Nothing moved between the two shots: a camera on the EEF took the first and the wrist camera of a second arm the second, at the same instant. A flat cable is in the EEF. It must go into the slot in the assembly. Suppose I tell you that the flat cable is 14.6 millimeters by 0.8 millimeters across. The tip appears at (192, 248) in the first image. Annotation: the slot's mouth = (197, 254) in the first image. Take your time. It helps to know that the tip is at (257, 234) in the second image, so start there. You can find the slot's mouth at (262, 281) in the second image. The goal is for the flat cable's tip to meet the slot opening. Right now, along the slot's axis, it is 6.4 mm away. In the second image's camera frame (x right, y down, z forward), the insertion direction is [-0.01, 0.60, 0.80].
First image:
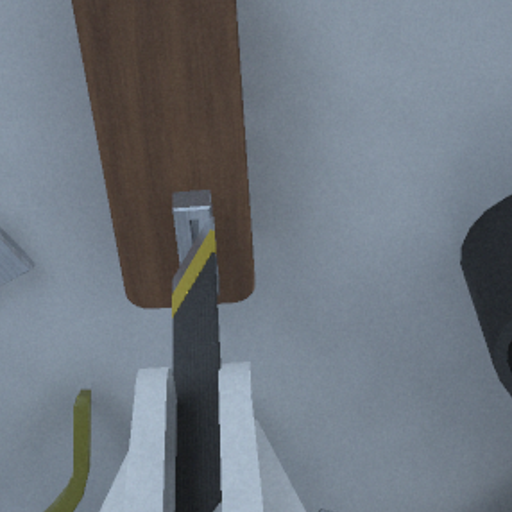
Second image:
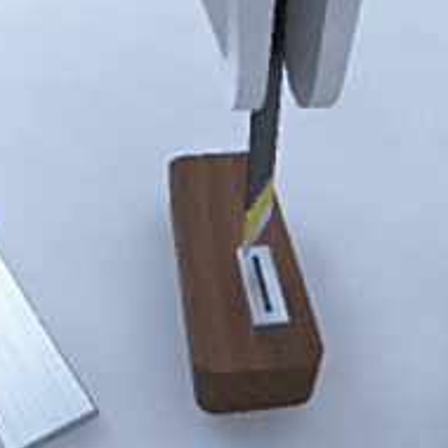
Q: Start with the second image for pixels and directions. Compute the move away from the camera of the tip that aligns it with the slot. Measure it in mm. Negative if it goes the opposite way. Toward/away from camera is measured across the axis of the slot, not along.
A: -6.3
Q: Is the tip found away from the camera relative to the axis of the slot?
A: Yes
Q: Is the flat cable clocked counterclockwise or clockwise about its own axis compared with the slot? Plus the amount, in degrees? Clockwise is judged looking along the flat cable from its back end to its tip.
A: Clockwise, 31°
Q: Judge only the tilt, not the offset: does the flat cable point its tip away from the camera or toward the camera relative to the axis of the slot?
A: Toward
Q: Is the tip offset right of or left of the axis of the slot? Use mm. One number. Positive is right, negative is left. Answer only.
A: -1.8
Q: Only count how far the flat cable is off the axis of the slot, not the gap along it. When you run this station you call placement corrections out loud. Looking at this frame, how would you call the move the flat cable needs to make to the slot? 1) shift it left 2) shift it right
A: 2
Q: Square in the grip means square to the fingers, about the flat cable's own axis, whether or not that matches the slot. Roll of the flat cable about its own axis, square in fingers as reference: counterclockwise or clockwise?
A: Clockwise
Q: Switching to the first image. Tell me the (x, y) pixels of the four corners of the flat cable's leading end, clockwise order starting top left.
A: (209, 215), (213, 216), (176, 281), (172, 279)
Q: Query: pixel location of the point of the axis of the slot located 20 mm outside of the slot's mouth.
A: (198, 334)
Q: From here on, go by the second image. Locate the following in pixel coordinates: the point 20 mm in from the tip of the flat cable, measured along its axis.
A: (264, 143)
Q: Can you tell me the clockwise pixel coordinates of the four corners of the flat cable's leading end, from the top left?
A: (267, 213), (271, 214), (245, 257), (241, 256)
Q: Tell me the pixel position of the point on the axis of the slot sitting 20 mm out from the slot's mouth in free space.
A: (270, 199)
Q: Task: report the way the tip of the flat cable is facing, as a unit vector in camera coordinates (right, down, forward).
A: [-0.01, 0.64, 0.77]
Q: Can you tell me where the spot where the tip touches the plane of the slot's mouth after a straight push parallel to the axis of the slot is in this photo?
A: (255, 257)
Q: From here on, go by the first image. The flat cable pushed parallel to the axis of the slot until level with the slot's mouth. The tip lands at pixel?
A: (192, 225)
